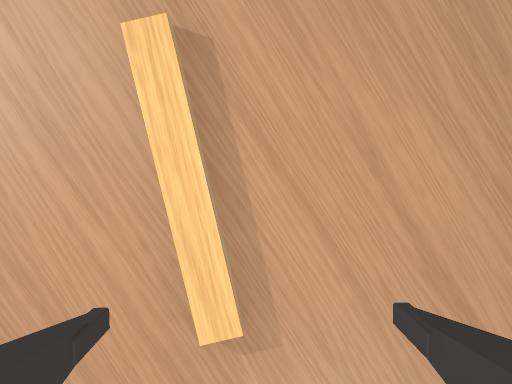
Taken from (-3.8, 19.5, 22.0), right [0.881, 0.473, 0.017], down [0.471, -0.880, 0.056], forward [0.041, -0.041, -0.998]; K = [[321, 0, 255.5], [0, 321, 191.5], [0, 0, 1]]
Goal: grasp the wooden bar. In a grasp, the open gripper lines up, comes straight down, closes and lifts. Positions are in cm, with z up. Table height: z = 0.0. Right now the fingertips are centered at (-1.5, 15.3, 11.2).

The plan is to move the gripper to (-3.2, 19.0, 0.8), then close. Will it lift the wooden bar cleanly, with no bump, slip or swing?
No
